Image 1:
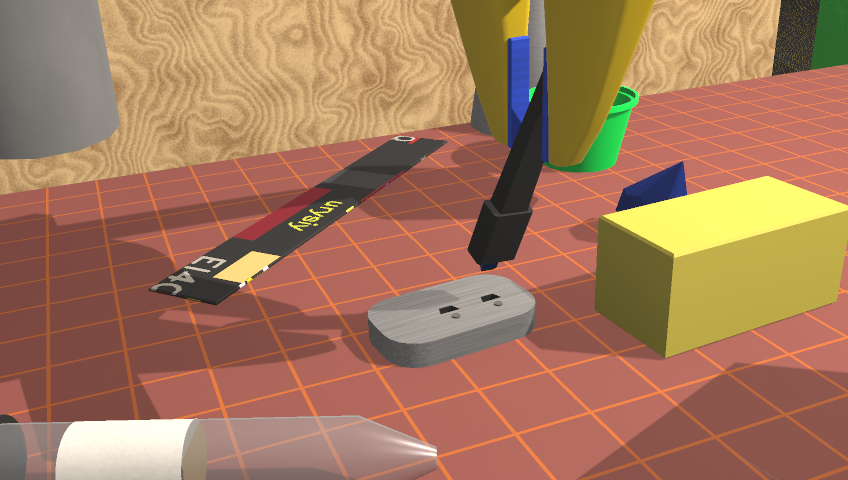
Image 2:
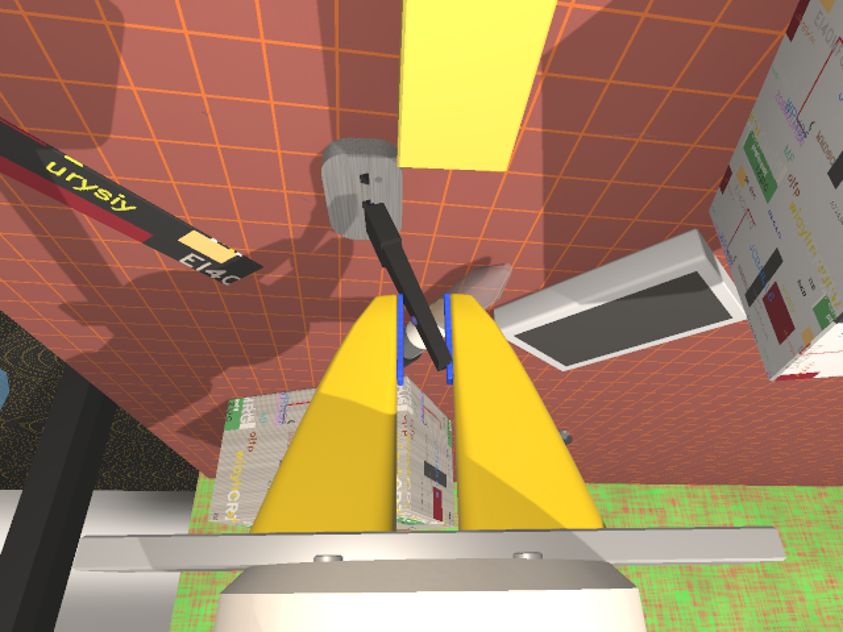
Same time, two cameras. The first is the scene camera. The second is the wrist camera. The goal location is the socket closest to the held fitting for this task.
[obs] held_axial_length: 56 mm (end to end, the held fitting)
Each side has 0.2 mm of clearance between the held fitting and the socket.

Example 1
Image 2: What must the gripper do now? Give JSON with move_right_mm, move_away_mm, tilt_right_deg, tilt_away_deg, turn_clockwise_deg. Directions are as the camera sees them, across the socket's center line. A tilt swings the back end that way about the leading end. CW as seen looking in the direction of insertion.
{"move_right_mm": -2.1, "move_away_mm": -1.9, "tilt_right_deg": -20, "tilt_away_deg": 9, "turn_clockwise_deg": 1}
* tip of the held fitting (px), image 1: (485, 268)
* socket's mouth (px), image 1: (489, 297)
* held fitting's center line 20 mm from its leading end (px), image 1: (510, 201)
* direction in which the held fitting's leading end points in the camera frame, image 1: [-0.23, 0.76, 0.61]
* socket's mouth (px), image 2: (364, 179)
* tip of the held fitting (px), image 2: (370, 207)
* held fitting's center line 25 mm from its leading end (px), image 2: (399, 269)
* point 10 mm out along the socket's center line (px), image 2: (363, 205)
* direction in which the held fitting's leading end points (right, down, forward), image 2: [-0.37, -0.77, 0.53]
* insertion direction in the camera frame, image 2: [-0.01, -0.88, 0.47]
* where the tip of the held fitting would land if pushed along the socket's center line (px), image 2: (371, 184)
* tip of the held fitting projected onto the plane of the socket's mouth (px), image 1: (486, 302)
